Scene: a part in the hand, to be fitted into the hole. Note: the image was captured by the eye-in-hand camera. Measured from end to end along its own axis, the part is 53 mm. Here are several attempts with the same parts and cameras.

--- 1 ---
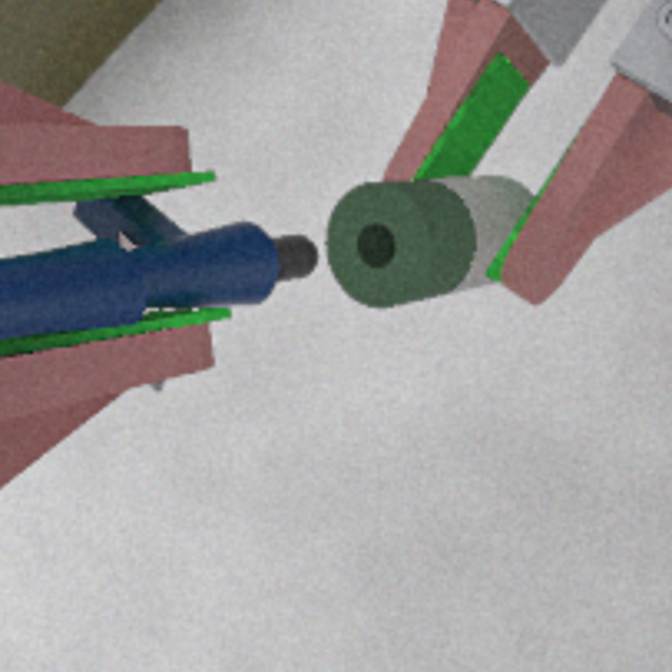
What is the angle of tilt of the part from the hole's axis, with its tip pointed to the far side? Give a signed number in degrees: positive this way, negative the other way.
0

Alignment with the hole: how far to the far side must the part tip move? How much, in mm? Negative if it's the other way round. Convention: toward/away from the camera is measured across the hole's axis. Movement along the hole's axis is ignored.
0.0

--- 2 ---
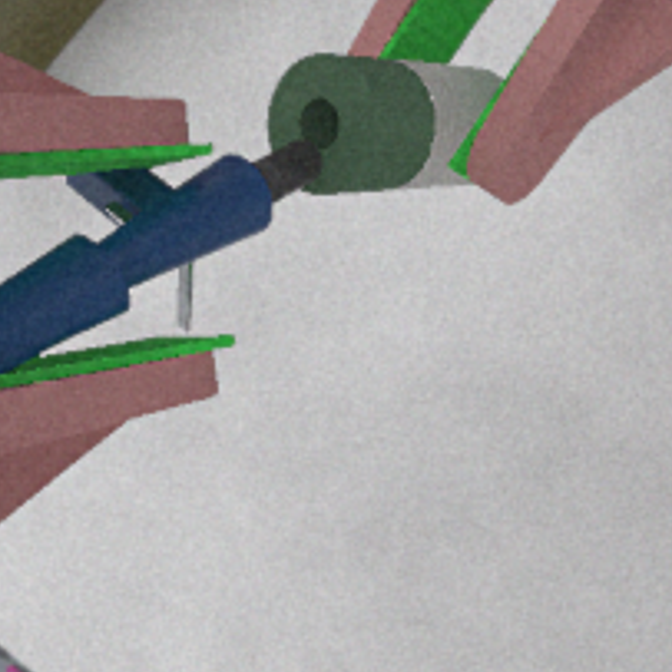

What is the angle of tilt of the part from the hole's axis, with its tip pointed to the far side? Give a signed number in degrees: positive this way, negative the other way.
-7

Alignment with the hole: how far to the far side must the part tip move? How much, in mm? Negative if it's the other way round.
-0.6

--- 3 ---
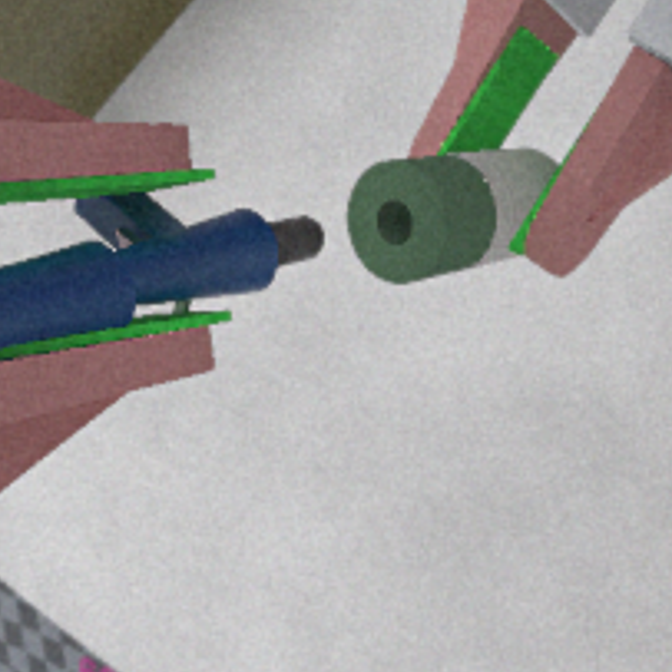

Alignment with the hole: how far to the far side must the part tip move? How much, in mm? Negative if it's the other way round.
1.6

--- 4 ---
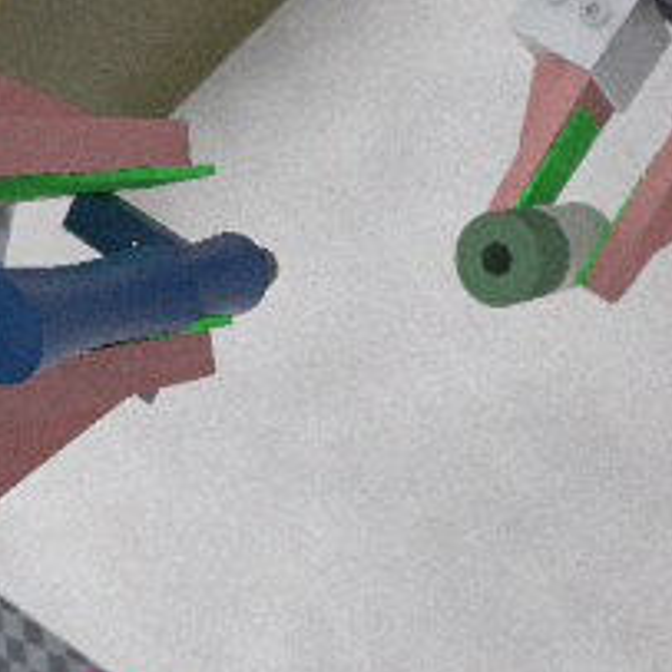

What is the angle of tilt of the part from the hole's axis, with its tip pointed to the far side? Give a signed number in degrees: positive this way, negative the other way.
20

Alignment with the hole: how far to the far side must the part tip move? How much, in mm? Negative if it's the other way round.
1.5

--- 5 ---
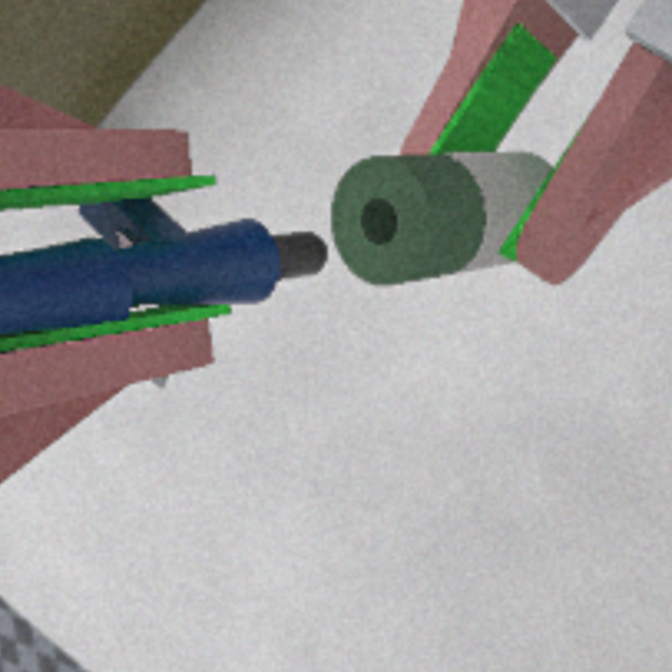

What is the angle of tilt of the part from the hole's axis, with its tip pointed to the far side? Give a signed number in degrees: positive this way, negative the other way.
0

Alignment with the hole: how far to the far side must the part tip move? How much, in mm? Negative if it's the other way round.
0.0

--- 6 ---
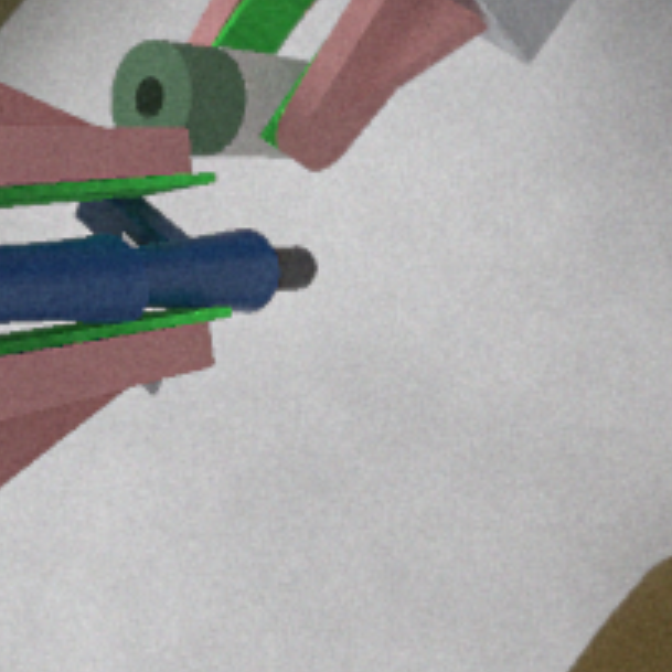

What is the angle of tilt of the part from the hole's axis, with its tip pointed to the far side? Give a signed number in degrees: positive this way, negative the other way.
1

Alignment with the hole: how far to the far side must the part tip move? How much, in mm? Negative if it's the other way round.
29.5

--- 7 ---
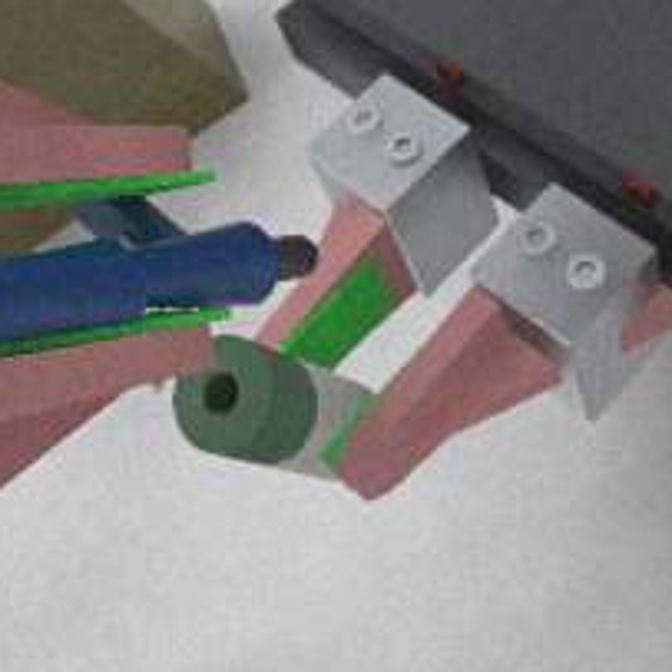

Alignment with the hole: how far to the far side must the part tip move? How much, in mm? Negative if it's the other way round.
12.7

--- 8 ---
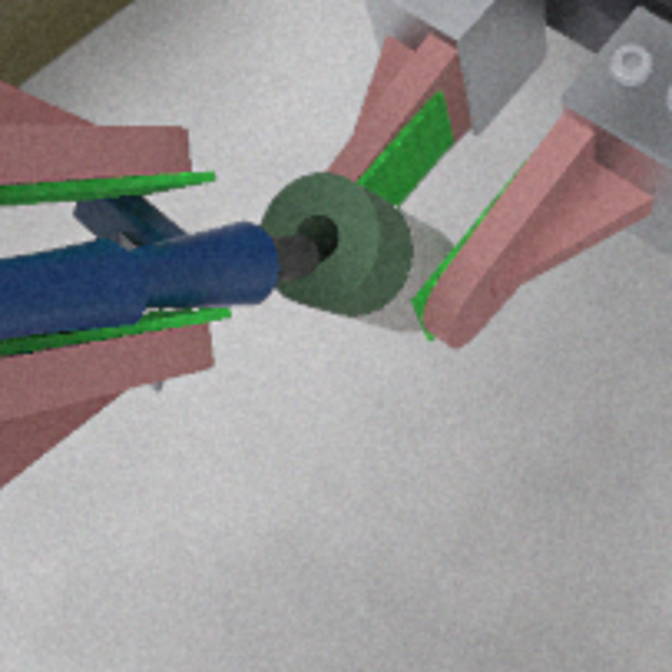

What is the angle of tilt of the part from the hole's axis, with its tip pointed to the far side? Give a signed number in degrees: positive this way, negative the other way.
-7

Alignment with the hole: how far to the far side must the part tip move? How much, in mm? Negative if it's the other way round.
0.9
